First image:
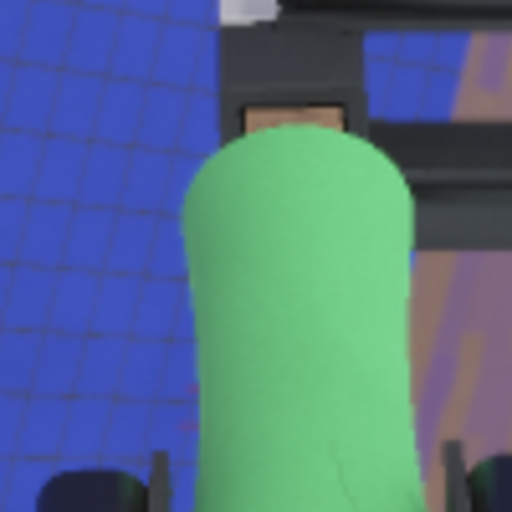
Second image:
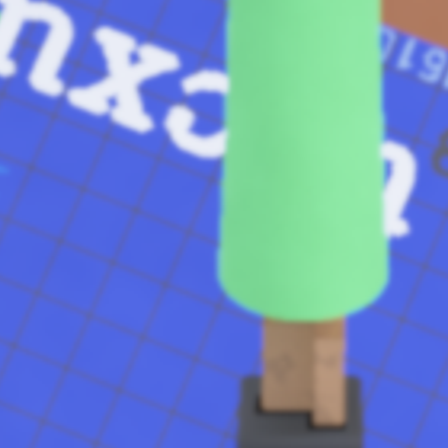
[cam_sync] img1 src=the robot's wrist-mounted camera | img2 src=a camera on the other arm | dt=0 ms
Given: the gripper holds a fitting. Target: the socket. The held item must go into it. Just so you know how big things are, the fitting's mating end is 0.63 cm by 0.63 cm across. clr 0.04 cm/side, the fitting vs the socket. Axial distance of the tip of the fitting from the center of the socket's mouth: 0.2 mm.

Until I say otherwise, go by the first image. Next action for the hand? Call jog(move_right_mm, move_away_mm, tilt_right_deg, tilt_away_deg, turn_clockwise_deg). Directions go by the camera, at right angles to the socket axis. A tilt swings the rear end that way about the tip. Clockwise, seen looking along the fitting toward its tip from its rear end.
jog(0.0, 0.2, 0, 0, 0)
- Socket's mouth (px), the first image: (294, 154)
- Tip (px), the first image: (294, 152)
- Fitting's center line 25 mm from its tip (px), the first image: (300, 300)
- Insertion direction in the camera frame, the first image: [-0.02, -0.41, 0.91]
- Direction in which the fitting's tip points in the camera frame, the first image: [-0.02, -0.41, 0.91]
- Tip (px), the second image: (303, 403)
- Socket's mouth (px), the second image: (300, 405)
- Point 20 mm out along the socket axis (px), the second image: (300, 175)
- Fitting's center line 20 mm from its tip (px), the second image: (303, 173)
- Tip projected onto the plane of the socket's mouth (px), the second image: (303, 405)
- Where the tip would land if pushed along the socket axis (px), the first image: (294, 151)
